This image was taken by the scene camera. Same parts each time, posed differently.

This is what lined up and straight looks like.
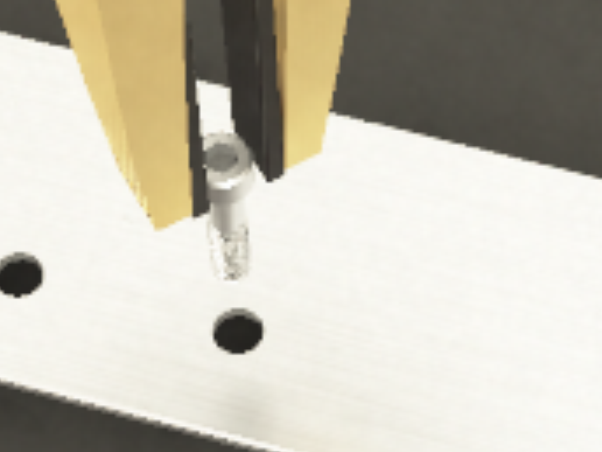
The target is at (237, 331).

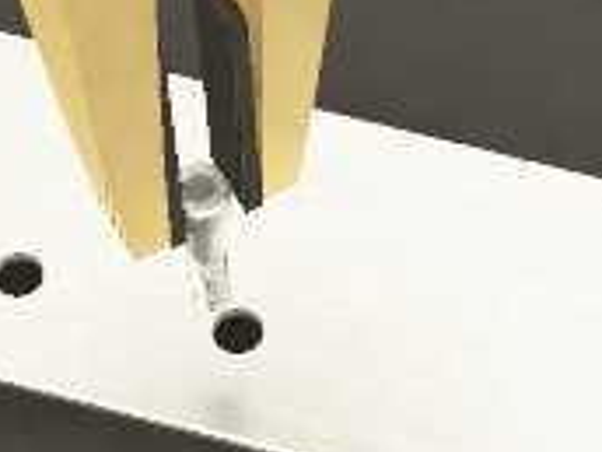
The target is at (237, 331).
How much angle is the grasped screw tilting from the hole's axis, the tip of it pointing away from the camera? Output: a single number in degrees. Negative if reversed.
-1
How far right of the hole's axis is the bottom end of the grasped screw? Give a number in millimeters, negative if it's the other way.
-2.3
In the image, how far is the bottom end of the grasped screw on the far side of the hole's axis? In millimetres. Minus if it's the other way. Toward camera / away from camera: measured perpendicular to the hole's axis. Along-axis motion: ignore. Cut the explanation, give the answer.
-1.8
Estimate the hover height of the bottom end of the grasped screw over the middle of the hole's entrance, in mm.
10.8 mm

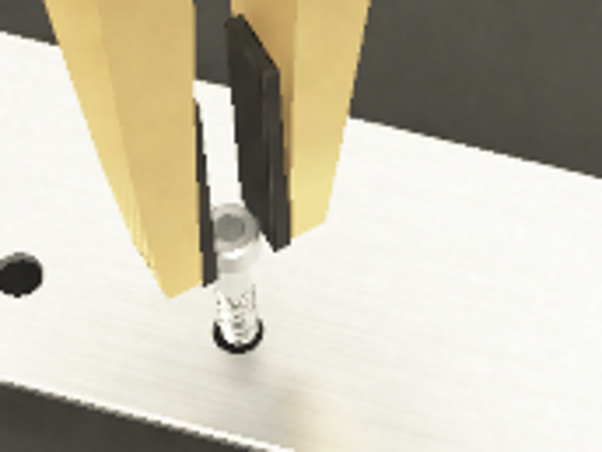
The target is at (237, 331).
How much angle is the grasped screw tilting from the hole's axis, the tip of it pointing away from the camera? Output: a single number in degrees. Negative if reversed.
0
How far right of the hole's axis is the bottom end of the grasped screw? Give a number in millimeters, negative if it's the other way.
0.1
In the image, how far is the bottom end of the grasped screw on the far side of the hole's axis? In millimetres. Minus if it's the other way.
0.2
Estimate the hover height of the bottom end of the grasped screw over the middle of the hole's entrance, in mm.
0.1 mm

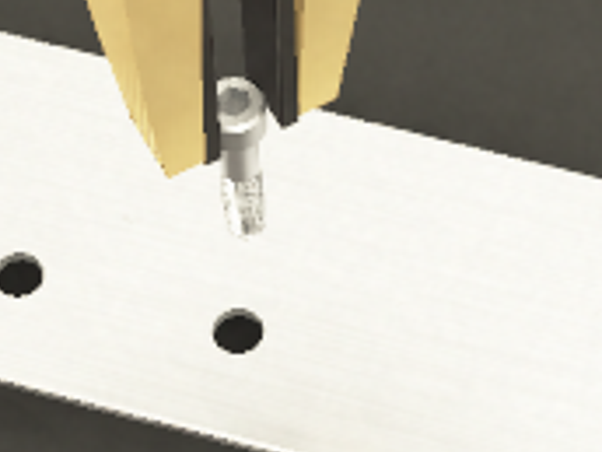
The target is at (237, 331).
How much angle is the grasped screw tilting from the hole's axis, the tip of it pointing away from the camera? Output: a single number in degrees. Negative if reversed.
-2
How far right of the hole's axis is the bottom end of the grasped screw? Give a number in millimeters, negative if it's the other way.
1.8
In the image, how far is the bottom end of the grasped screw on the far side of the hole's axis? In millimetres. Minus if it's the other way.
-0.4
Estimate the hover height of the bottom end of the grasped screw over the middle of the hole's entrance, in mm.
22.5 mm

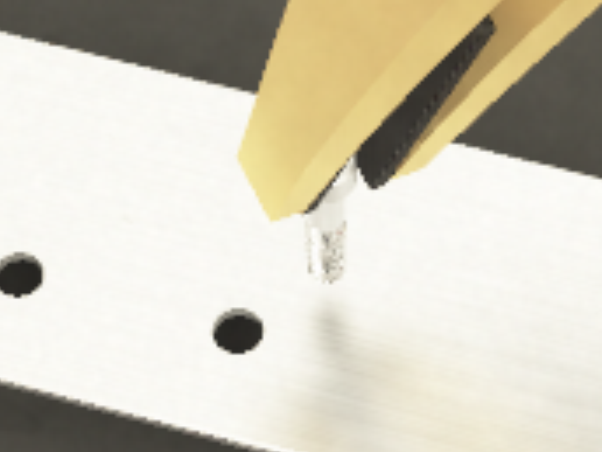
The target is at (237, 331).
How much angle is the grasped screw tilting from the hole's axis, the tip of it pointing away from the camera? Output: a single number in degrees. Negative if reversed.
-2
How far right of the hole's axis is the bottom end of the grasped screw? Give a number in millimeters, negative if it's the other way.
9.6
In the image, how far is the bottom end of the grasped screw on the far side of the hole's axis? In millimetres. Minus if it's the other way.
4.0
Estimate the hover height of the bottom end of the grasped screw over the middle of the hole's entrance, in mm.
4.9 mm

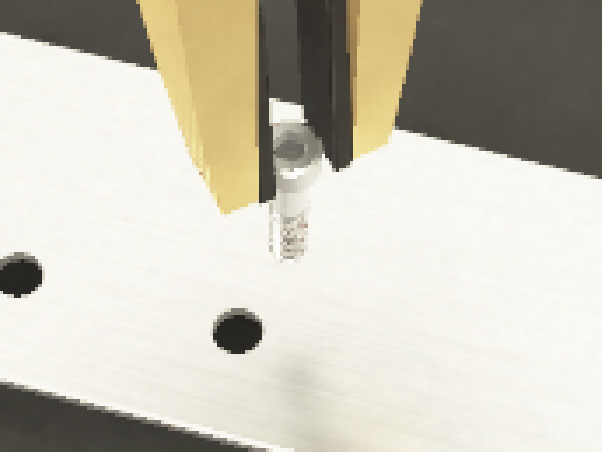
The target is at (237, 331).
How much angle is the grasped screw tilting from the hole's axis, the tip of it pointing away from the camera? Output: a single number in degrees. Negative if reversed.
3
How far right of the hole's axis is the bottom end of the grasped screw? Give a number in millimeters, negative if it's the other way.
5.8
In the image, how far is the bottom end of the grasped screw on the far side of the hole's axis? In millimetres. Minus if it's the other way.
2.7
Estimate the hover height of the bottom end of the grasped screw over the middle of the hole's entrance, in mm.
11.9 mm

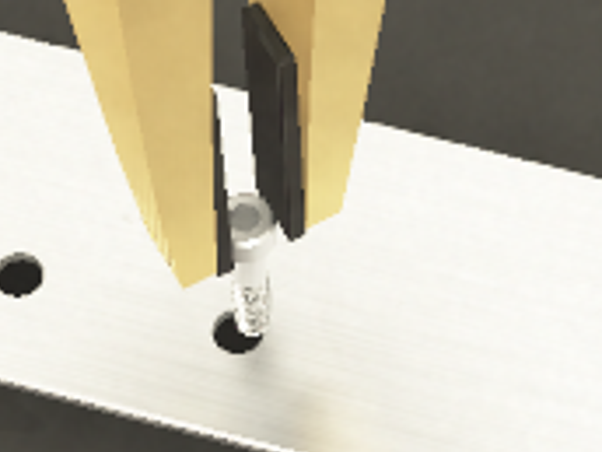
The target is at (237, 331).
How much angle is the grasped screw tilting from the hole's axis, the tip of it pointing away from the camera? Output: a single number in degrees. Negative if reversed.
0
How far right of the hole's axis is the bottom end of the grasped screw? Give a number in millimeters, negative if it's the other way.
1.7
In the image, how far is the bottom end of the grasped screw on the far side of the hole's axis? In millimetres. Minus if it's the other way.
0.2
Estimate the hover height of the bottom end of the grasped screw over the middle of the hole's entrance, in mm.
1.7 mm

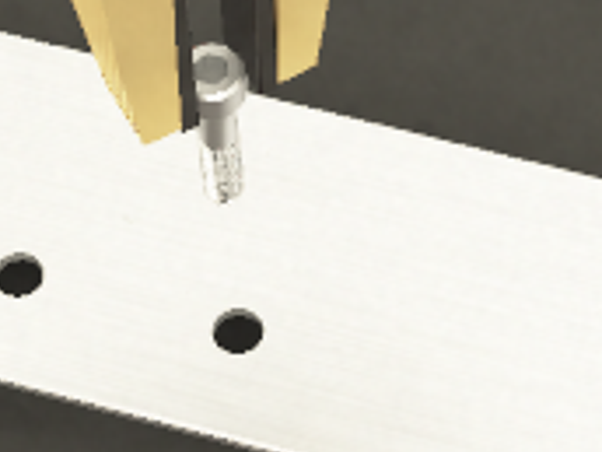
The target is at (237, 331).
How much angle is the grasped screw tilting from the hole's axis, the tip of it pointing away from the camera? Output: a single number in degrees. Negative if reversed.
0
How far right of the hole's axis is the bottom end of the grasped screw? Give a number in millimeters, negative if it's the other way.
0.0
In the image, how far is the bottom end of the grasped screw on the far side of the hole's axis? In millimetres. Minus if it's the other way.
0.0
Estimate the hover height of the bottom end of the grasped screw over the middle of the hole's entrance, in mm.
28.8 mm
